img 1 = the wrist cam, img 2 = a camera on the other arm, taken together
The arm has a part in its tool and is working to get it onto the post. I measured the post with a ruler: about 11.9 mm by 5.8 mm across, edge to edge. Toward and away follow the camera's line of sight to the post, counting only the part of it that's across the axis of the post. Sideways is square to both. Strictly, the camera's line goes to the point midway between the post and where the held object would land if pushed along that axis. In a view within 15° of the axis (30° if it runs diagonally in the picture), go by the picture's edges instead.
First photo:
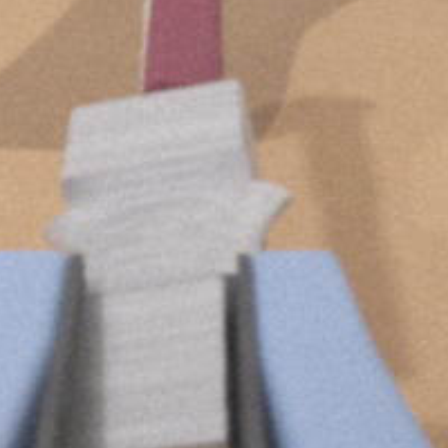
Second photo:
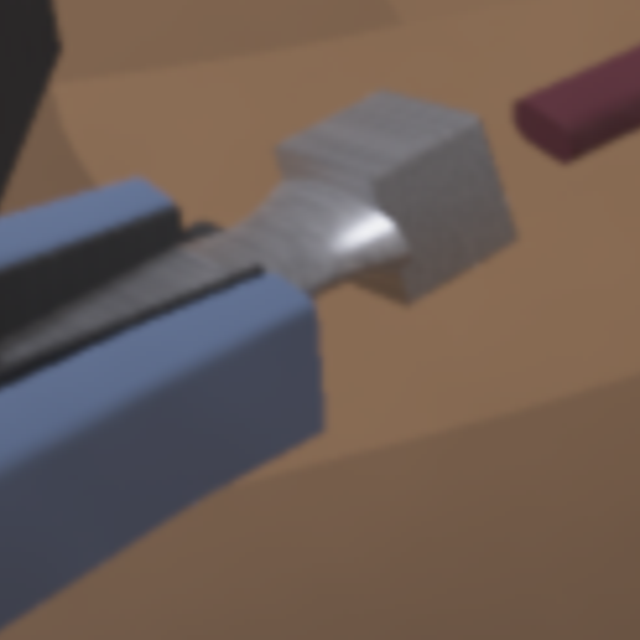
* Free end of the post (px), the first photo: (183, 101)
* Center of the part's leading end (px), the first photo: (168, 143)
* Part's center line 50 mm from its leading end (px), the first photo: (156, 439)
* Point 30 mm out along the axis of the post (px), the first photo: (179, 220)
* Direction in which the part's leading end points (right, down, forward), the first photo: [0.01, -0.63, 0.78]
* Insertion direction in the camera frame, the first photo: [0.00, -0.55, 0.83]
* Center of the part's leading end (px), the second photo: (449, 163)
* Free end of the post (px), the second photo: (541, 131)
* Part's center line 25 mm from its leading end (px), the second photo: (267, 264)
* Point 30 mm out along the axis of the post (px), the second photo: (328, 229)
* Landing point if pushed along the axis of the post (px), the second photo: (532, 125)
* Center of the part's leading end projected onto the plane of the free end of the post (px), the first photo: (170, 99)

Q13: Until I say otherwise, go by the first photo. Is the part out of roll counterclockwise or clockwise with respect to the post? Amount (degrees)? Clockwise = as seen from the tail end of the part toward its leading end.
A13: Counterclockwise, 16.1°

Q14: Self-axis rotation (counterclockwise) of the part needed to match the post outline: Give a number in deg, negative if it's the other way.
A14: -16.1

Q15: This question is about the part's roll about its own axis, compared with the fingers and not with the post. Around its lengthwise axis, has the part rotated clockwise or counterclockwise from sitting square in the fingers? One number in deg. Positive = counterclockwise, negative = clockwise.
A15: 11.9

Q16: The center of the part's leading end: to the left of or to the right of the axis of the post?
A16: Left

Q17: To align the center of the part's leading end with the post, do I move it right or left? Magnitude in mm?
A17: Right, 1.7 mm

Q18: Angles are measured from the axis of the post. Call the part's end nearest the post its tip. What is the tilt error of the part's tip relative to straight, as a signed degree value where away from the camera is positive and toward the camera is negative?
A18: -5.2°

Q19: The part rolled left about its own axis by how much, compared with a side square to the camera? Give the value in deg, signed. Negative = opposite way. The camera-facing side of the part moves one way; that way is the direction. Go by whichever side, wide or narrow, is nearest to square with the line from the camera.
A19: 14.7
